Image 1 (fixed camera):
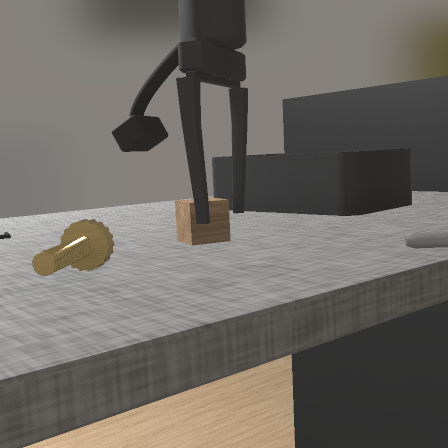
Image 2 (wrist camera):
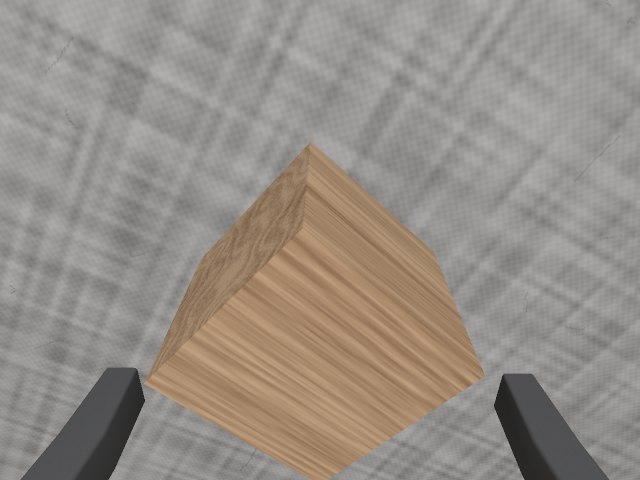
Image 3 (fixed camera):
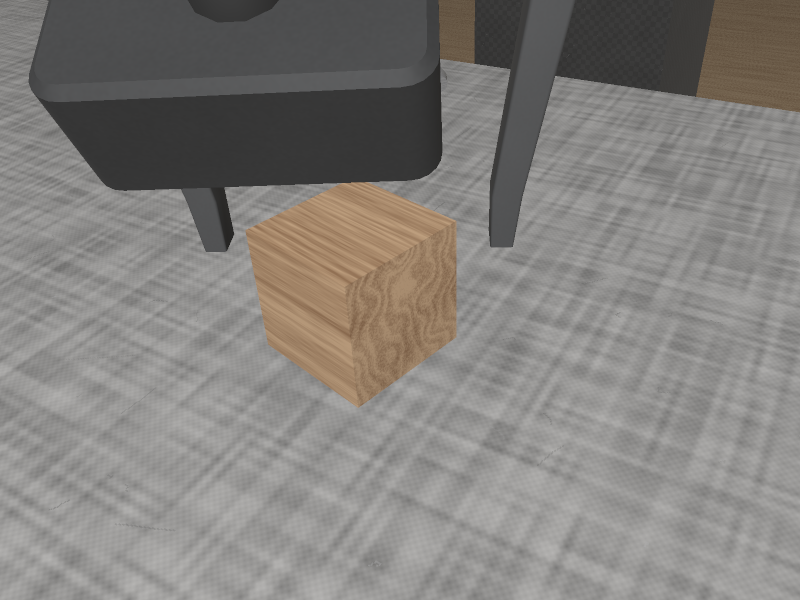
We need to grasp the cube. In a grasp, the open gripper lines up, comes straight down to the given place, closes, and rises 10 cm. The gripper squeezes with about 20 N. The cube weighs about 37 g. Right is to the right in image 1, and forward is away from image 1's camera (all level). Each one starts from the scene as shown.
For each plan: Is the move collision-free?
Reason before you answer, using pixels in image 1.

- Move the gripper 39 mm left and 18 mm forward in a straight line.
Path of the gripper's tip: (222, 217) to (183, 217)
Height above the table: 22 mm to 22 mm
Nothing is in the way.
Answer: Yes

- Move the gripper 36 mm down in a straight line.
Path of the gripper's tip: (222, 217) to (224, 255)
Height above the table: 22 mm to -14 mm
After 23 mm, a finger hits the table at (234, 235).
Answer: No
